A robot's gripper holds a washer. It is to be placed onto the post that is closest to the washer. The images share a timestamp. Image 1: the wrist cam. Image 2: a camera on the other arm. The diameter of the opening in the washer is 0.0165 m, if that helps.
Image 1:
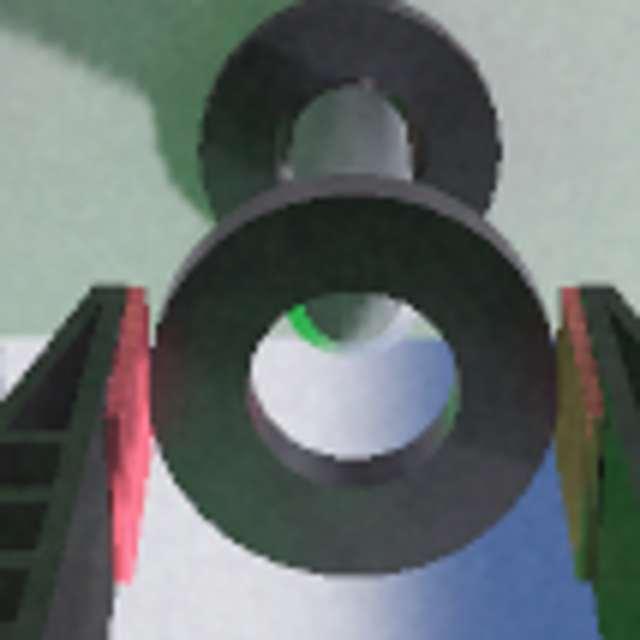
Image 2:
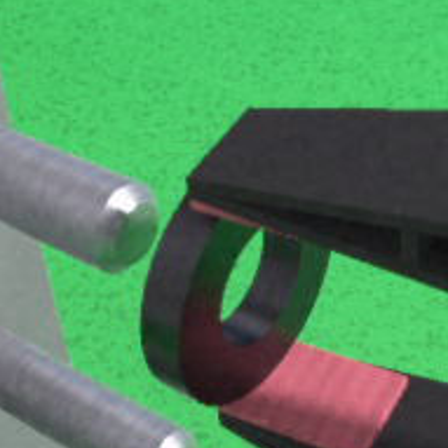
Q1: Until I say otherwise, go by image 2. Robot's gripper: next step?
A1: It's lined up and straight, so guide it straight on.
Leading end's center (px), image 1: (353, 363)
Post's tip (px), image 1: (352, 298)
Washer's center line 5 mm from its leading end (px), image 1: (353, 387)
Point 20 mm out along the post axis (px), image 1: (353, 387)
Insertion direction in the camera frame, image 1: [0.00, -0.30, 0.95]
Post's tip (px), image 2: (137, 234)
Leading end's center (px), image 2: (223, 267)
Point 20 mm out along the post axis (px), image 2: (265, 290)
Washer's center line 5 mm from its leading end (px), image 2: (257, 281)
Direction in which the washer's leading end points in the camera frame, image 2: [-0.78, -0.31, 0.54]
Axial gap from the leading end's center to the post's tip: 13 mm
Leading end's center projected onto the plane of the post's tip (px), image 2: (141, 230)
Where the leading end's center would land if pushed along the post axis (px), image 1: (352, 306)

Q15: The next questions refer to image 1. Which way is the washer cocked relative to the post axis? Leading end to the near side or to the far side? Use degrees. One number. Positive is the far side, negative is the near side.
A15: 0

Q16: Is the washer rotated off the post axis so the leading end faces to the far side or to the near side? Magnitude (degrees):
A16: 0 degrees
